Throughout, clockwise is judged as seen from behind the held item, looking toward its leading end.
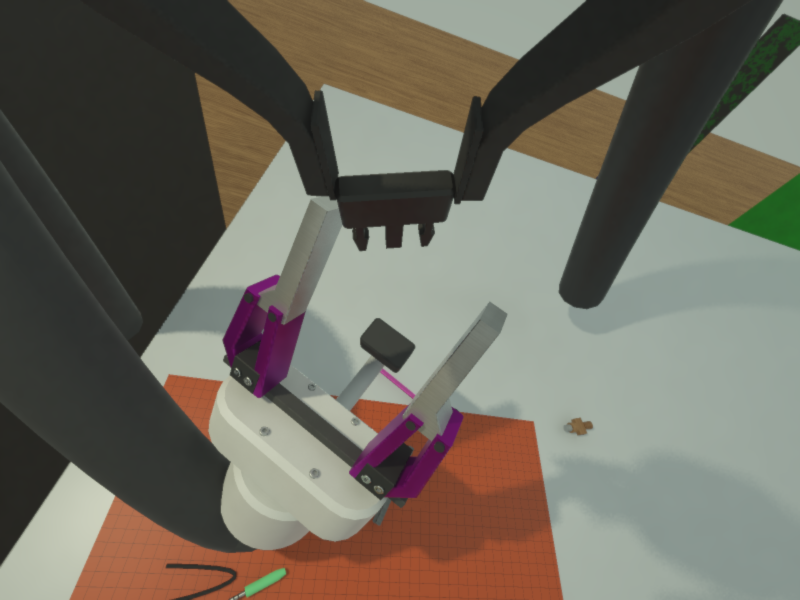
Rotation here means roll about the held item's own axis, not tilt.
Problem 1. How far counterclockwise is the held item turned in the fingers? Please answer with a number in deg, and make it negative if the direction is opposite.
7
